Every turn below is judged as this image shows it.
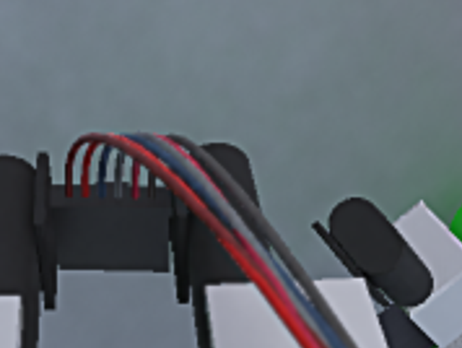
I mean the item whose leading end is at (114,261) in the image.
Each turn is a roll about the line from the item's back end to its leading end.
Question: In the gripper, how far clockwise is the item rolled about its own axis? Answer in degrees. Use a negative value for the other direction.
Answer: 5.8

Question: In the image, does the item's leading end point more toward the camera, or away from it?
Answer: away
